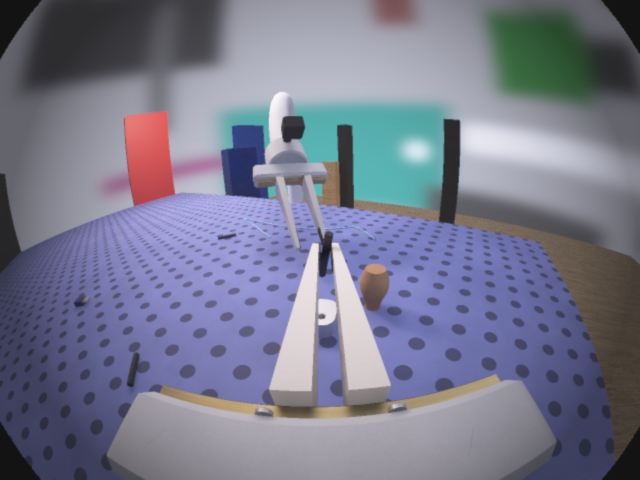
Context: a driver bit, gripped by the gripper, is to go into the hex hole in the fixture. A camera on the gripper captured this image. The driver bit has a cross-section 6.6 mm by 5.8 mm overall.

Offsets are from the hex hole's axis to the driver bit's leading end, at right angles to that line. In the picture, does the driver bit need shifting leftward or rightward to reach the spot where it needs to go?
It needs shifting leftward.

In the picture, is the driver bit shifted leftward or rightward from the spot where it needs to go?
It's shifted rightward.

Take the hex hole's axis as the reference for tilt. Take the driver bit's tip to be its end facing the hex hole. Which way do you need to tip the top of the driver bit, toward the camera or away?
away

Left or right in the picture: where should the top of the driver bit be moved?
Left
